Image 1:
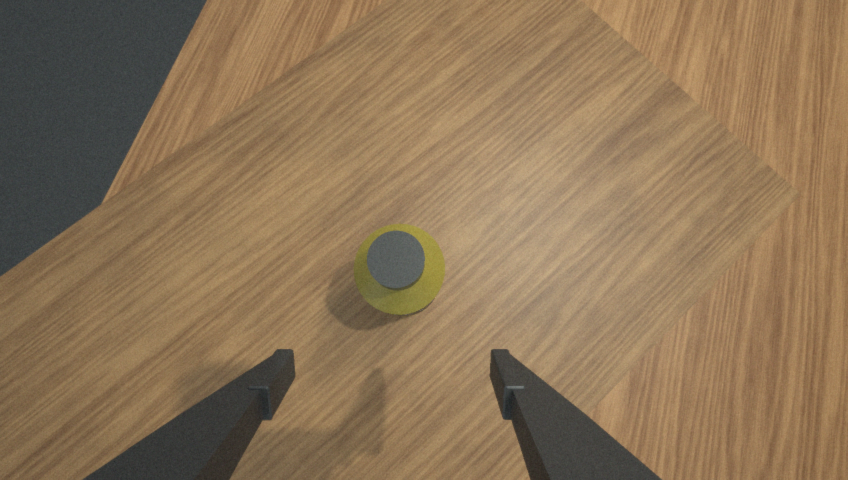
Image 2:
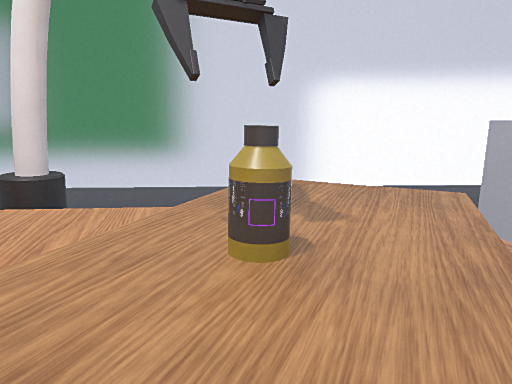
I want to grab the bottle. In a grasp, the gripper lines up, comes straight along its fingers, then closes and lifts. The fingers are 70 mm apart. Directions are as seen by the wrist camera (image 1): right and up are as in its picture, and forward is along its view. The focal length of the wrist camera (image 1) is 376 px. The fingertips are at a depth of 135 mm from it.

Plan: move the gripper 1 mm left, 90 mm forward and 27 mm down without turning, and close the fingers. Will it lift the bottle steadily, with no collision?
No.

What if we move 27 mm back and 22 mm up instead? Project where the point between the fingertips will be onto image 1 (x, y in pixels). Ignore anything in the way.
(385, 317)
